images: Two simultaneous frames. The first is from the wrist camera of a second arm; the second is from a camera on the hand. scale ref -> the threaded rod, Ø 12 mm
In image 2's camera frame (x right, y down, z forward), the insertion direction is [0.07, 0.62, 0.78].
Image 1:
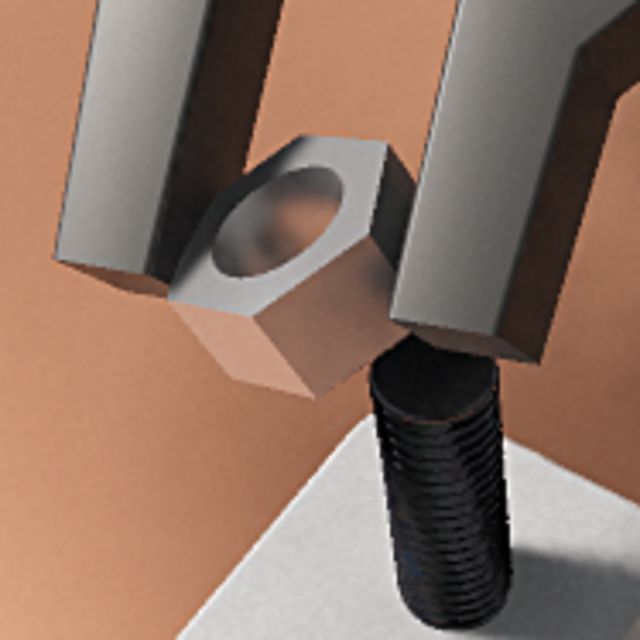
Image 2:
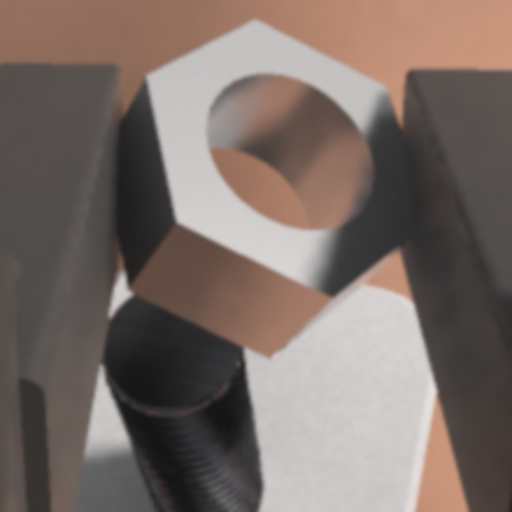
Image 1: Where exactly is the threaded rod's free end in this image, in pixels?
(433, 367)
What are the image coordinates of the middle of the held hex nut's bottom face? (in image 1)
(340, 304)
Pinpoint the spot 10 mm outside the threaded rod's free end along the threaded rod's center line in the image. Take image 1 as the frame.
(425, 295)
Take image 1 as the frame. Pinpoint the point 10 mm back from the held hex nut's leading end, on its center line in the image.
(278, 222)
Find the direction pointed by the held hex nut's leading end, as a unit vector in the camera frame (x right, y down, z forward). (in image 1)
[0.50, 0.68, 0.54]
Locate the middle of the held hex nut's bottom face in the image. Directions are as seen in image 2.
(234, 219)
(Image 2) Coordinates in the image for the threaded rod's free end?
(170, 343)
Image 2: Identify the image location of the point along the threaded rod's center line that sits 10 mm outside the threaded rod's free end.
(155, 285)
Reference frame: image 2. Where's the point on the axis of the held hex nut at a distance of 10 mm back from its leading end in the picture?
(290, 150)
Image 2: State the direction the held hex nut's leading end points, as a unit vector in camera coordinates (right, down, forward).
[-0.37, 0.57, 0.73]
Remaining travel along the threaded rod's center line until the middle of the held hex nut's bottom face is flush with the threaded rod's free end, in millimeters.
11.8 mm
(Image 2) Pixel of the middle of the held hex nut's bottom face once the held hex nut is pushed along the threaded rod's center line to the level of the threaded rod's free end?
(244, 293)
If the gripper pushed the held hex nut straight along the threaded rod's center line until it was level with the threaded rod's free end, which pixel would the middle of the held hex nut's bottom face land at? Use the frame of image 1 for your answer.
(353, 389)
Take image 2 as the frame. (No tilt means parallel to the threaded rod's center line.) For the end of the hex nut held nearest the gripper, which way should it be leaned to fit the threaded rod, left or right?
left
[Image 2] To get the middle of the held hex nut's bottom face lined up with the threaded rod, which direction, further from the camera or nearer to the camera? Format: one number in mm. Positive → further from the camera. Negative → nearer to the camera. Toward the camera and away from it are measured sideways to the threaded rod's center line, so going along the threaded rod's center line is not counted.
-3.1
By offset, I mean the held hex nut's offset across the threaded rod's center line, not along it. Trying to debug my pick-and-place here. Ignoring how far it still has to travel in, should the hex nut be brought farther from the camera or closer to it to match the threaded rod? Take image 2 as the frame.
Closer
